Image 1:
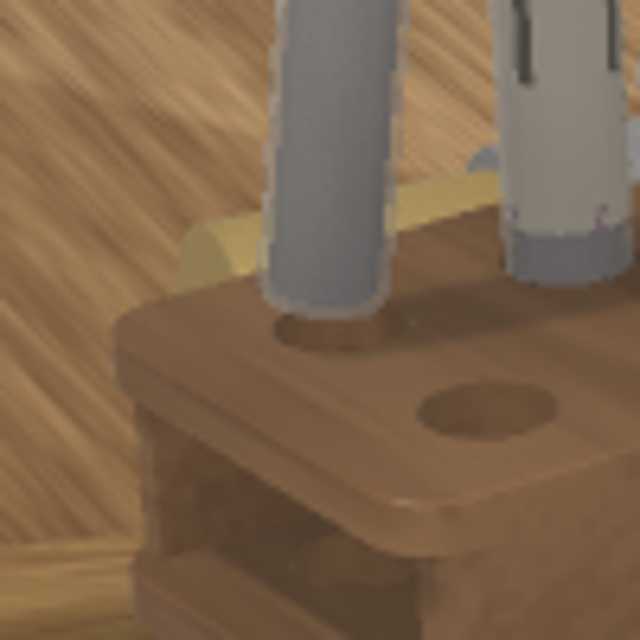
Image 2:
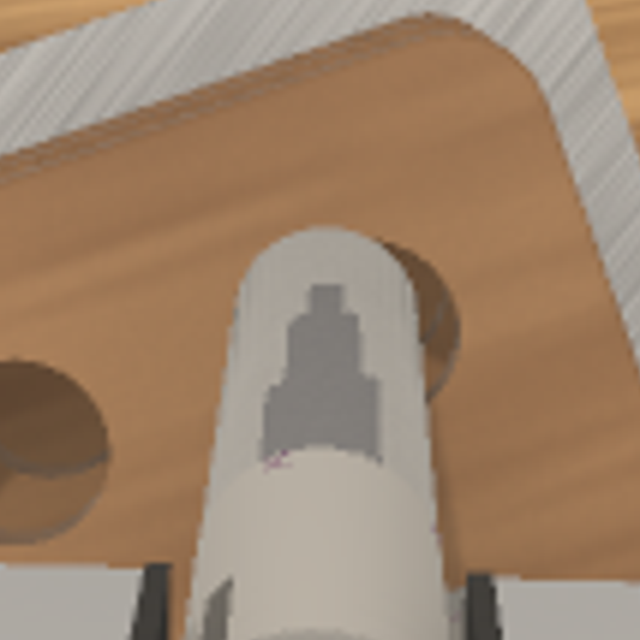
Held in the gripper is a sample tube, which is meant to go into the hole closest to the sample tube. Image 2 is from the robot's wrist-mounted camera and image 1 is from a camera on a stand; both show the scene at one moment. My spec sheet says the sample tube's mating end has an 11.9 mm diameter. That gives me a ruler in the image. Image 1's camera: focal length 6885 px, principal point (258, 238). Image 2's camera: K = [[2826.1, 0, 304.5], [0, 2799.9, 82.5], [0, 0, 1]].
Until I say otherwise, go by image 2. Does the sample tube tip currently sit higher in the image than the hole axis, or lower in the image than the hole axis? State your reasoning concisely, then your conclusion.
Tip at (325, 311), hole at (365, 333)
Gap along the axis ≈ 4.0 mm
Pushed straight in, it lands at (326, 303)
Its miss has a component of 30.0 px up in the image
Scale that way ≈ 14.77 px/mm
Offset = 30.0 / 14.77 = 2.0 mm
So: Higher
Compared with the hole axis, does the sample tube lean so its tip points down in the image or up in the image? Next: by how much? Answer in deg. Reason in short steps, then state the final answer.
Tip at (325, 311)
50 mm back along its center line: (318, 582)
If it were straight, that would be at (321, 452)
The difference has a component of 131.9 px down in the image
At about 20.56 px/mm, that's 131.9 / 20.56 = 6.4 mm
Its back end leans asin(6.4 / 50) = 7° that way, so its tip points up in the image
So: Up, 7°
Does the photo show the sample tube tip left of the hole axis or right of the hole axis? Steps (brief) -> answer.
Tip at (325, 311), hole at (365, 333)
Gap along the axis ≈ 4.0 mm
Pushed straight in, it lands at (326, 303)
Its miss has a component of 38.8 px left
Scale that way ≈ 15.0 px/mm
Offset = 38.8 / 15.0 = 2.6 mm
So: Left
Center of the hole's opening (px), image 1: (341, 325)
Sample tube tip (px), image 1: (322, 298)
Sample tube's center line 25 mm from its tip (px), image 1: (340, 36)
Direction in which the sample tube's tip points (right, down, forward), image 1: [-0.06, 0.93, 0.35]
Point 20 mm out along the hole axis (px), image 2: (368, 381)
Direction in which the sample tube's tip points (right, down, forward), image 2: [0.01, -0.18, 0.98]
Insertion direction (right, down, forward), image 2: [0.01, -0.05, 1.00]
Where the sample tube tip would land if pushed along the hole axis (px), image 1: (325, 339)
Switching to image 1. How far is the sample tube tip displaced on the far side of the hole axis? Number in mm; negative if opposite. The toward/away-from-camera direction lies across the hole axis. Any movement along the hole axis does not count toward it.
-2.9
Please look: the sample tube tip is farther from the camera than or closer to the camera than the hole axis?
Closer
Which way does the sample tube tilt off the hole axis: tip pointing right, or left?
Left
